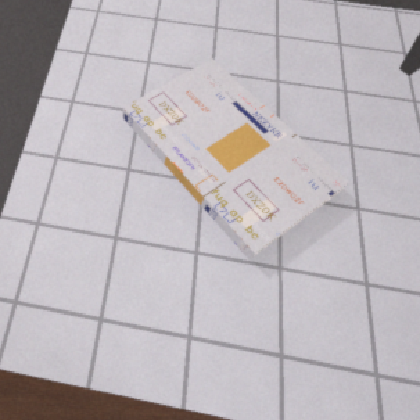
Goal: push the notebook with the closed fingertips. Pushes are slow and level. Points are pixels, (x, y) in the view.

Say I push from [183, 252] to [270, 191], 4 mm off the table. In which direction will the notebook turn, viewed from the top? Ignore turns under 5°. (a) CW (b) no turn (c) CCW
c
